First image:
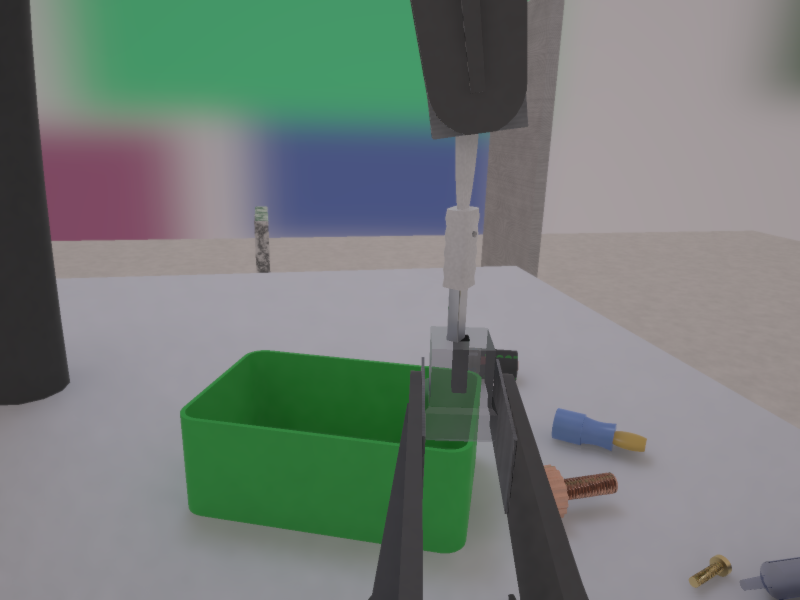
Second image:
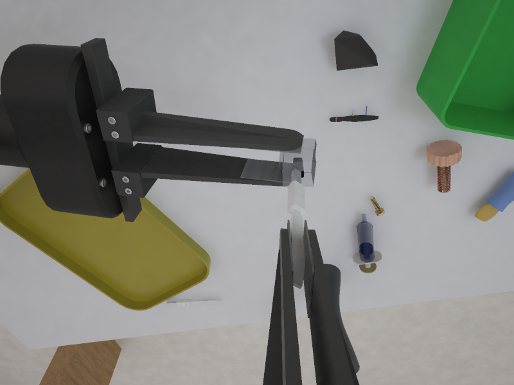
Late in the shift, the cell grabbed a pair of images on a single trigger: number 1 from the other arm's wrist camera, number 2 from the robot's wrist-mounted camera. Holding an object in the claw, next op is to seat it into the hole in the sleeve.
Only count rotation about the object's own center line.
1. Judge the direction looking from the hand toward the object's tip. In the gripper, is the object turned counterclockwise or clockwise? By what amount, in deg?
31° clockwise
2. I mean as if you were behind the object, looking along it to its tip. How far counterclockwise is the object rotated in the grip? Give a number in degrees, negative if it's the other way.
-31
